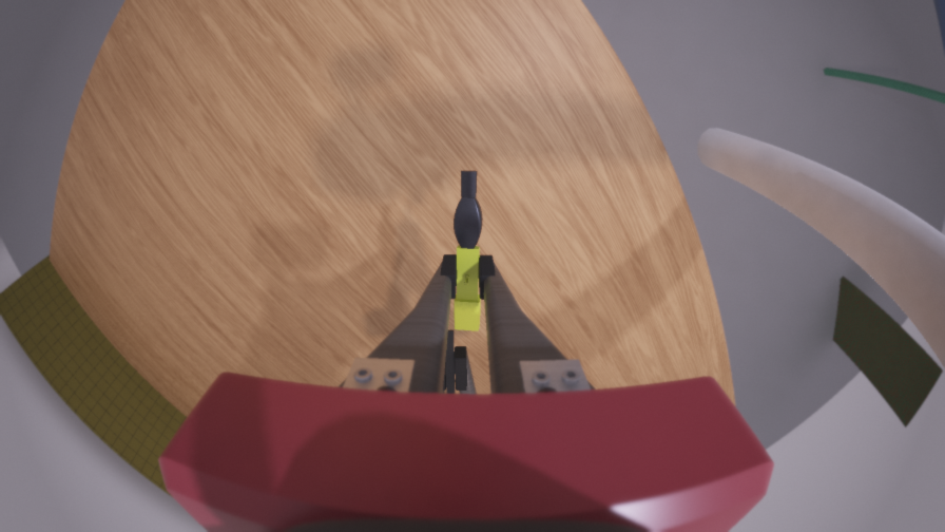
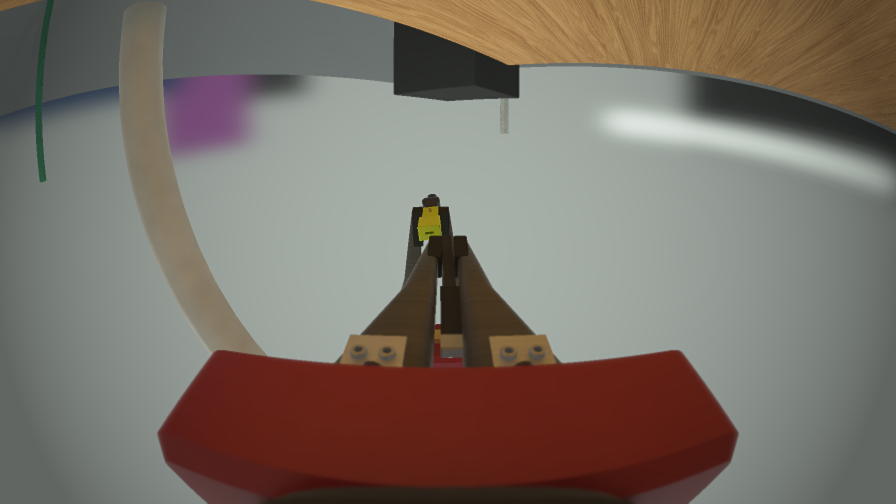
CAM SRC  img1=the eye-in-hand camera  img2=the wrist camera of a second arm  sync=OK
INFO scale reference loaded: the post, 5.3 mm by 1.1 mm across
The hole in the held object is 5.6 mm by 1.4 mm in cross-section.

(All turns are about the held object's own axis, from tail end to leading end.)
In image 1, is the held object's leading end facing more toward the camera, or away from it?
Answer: Away

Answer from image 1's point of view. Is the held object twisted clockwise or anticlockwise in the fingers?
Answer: Clockwise

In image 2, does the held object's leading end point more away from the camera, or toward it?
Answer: Toward

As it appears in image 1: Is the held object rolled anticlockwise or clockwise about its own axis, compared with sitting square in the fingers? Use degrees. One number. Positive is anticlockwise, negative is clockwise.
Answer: -6
